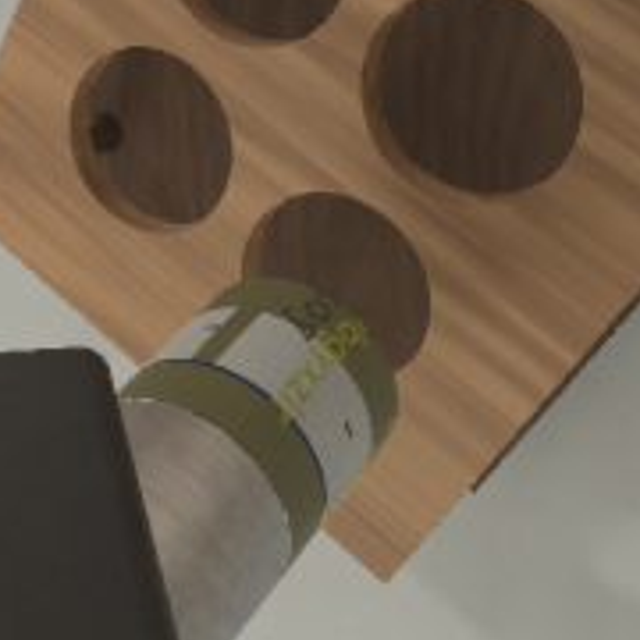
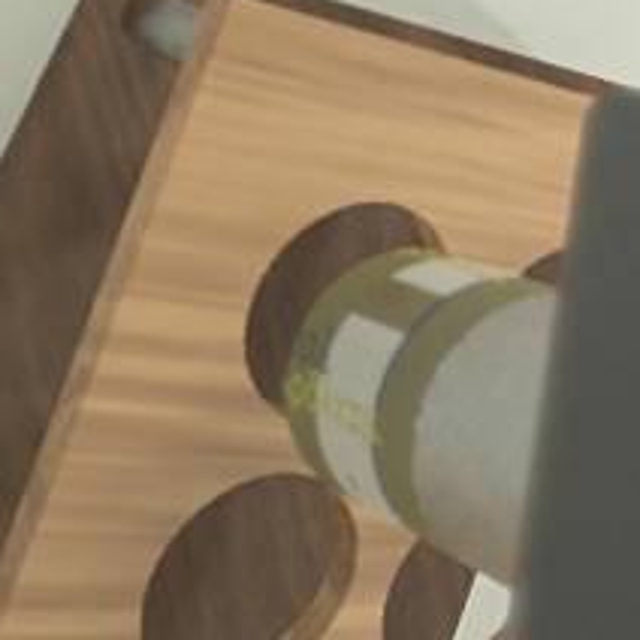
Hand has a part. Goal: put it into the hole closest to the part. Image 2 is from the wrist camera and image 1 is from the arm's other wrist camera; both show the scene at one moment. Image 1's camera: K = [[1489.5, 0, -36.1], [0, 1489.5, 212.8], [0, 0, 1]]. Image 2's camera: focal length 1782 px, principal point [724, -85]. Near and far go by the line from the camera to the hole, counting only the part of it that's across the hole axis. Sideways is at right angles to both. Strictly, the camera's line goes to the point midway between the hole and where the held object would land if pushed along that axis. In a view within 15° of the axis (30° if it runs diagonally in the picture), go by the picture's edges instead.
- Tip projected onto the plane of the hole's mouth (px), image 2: [311, 307]
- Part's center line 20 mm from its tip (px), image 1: [173, 510]
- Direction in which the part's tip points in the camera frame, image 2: [-0.63, -0.01, 0.78]
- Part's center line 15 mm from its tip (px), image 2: [507, 419]
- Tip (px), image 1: [296, 370]
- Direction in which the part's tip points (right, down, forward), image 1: [0.61, -0.45, 0.65]
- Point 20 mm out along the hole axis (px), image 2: [490, 413]

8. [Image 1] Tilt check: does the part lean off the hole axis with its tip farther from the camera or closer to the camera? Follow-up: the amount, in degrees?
Closer, 7.6°

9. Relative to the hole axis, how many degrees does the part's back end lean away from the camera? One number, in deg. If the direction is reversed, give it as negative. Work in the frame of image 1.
7.6
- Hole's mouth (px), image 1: [331, 290]
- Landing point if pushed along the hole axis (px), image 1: [365, 318]
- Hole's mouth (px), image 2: [352, 313]
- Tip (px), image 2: [398, 372]

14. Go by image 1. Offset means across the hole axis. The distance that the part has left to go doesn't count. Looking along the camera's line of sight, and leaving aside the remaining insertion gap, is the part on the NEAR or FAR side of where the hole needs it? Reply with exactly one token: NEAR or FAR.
NEAR

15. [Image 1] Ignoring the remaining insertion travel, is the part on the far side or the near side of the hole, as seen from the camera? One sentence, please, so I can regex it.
It is on the near side.
